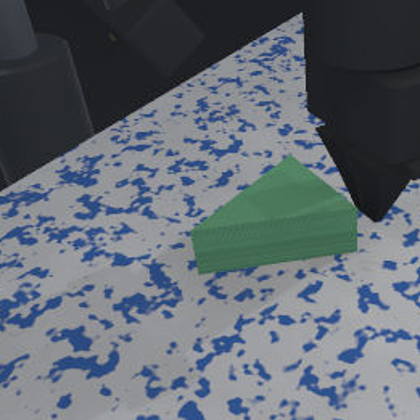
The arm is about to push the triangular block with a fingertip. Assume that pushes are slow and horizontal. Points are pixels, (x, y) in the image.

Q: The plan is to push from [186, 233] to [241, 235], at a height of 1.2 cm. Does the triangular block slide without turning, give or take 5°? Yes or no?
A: No
